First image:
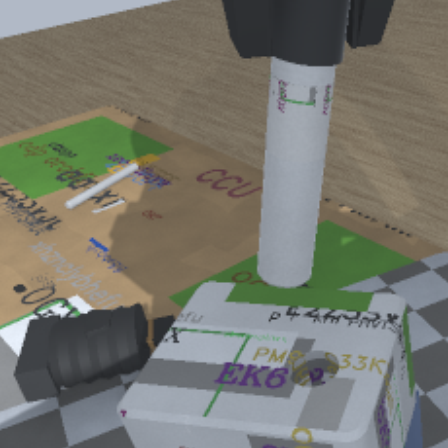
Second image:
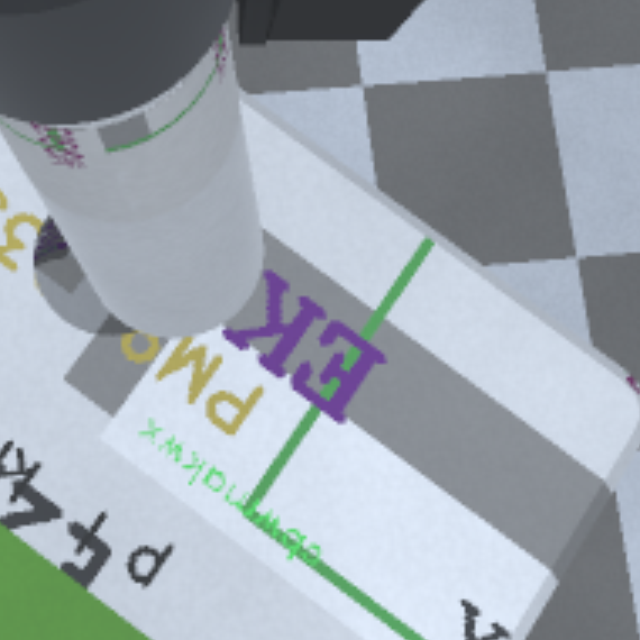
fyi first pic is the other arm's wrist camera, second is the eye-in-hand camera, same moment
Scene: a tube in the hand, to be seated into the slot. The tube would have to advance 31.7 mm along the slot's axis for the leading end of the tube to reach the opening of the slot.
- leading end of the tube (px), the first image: (284, 274)
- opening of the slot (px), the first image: (313, 368)
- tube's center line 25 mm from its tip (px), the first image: (291, 193)
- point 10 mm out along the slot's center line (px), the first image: (308, 343)
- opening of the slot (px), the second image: (108, 260)
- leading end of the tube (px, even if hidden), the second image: (175, 253)
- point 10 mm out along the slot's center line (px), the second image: (123, 238)
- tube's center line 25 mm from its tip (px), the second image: (143, 165)
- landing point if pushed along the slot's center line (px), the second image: (120, 322)
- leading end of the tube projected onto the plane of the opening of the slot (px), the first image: (303, 356)
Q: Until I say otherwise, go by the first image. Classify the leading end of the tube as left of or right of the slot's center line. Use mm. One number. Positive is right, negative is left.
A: -2.2
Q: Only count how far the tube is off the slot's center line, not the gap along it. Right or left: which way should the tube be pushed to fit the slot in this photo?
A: It should be pushed to the right.
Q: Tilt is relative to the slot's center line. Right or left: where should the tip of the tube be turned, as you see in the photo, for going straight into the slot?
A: right
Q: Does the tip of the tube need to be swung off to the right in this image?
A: Yes.
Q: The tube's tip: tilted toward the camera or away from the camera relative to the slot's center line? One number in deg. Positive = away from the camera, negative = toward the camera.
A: -1
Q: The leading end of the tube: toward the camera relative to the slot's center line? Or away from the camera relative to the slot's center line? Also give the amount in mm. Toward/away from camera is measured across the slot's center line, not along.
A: 6.0 mm away
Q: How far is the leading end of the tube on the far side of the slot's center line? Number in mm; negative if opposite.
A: 6.0
